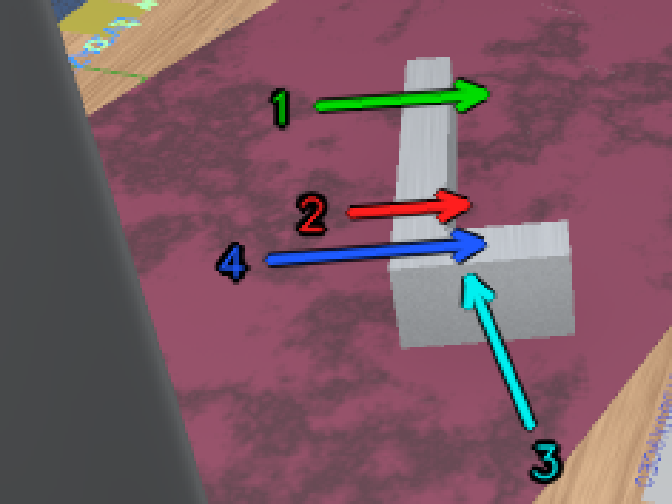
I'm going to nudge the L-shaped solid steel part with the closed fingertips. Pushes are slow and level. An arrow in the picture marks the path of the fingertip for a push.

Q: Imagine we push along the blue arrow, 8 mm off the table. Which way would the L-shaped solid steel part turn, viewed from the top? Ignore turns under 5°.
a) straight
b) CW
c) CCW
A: c
